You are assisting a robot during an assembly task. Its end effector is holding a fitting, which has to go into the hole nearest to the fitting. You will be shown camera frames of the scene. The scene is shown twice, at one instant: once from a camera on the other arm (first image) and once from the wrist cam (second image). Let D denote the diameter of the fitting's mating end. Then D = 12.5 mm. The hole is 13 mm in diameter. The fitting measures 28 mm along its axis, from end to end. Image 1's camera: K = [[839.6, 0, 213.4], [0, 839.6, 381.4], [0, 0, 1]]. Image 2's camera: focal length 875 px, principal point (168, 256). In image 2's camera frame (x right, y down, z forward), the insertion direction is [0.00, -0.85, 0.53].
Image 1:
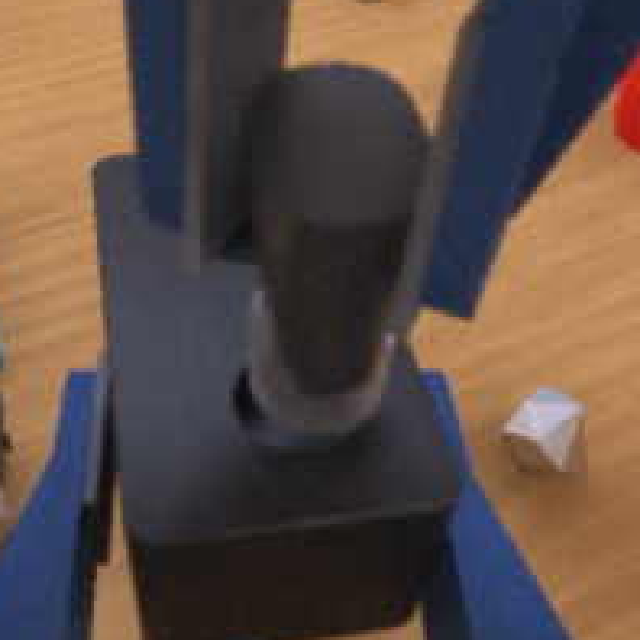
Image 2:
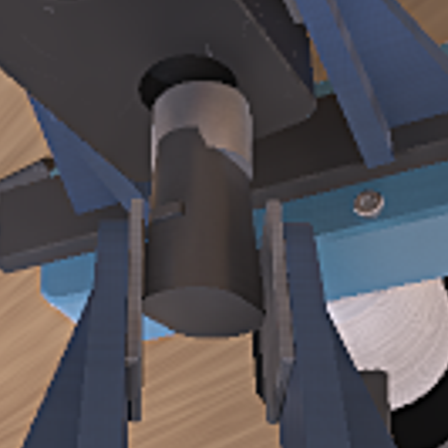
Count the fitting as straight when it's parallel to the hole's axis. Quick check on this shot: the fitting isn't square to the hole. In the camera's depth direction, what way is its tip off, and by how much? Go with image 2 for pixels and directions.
Toward the camera, 6°

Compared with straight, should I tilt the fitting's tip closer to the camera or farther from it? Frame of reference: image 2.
Farther from the camera.

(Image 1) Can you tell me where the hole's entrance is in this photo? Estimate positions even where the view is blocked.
(298, 397)

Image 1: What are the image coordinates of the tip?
(316, 381)

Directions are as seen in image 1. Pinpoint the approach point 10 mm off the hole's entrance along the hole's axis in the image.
(306, 326)

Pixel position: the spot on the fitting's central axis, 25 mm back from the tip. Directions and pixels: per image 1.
(333, 176)

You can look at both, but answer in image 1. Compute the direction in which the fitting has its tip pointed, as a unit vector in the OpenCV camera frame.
[0.05, 0.57, 0.82]

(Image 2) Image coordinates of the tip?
(201, 108)

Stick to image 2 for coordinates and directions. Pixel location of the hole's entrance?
(188, 90)

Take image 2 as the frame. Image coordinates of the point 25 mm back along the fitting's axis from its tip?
(203, 286)

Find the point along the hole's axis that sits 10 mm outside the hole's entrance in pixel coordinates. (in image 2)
(189, 150)

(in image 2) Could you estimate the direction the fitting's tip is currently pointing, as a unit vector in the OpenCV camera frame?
[0.00, -0.90, 0.43]

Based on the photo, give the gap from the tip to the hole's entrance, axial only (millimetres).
3.2 mm

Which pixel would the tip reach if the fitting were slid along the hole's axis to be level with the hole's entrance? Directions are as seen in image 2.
(200, 90)

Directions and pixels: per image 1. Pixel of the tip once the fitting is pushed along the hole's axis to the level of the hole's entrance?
(313, 402)

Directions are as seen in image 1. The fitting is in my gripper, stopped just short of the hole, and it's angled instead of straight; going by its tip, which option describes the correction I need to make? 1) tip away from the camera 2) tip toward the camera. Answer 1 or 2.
2

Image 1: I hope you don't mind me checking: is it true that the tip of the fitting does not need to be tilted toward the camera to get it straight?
No

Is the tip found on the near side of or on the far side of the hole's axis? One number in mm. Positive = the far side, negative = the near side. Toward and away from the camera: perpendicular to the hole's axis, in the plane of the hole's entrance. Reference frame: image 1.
-0.4
